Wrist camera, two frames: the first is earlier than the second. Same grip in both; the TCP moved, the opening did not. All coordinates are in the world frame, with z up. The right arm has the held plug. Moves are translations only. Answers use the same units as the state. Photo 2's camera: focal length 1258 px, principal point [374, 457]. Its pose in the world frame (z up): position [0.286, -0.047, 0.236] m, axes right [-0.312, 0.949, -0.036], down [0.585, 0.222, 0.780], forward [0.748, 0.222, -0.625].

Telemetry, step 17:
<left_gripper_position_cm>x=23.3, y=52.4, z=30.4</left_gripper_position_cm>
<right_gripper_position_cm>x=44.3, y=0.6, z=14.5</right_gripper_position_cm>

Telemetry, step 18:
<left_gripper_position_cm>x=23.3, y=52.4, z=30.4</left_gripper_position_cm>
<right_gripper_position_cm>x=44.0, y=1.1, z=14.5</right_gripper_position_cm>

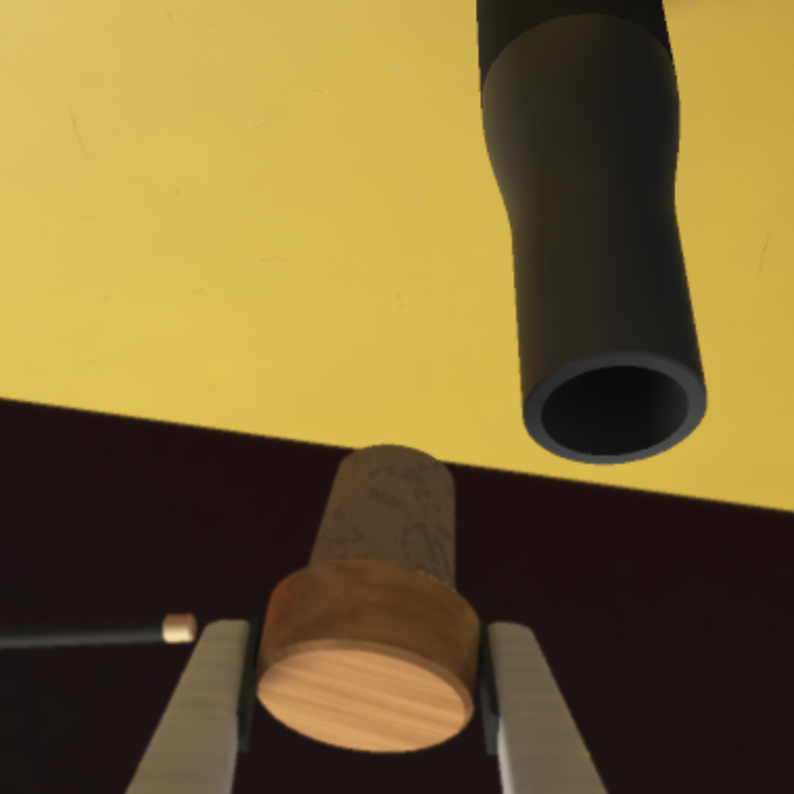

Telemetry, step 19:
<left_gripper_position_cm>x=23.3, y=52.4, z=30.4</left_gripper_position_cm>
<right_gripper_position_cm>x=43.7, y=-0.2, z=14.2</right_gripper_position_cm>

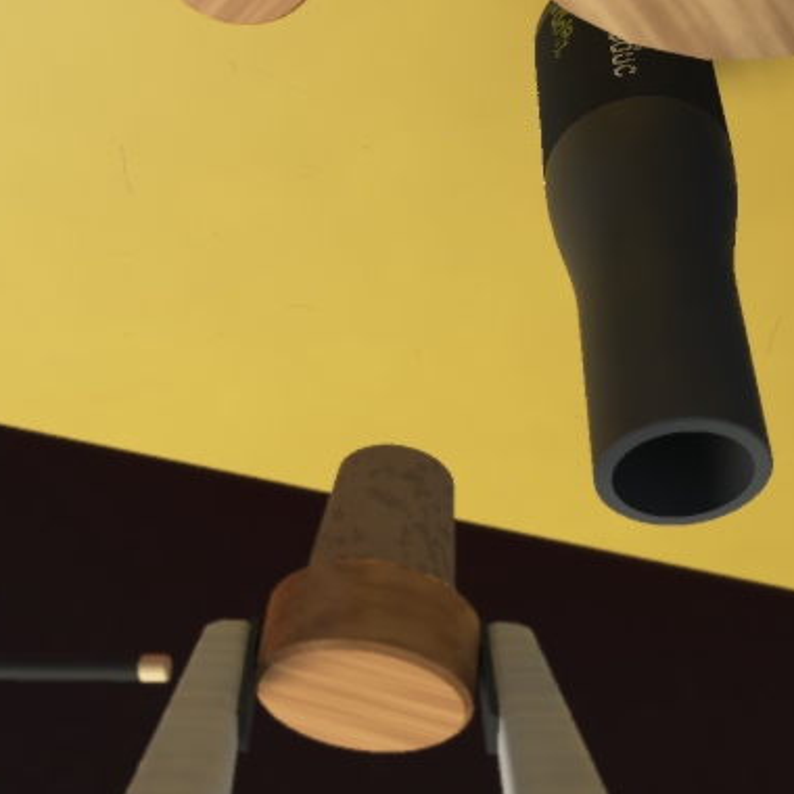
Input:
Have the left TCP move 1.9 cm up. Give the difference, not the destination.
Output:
x=0.0, y=0.0, z=1.9
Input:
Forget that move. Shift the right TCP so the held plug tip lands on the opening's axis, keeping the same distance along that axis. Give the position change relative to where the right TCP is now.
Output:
x=-1.4, y=4.3, z=0.0
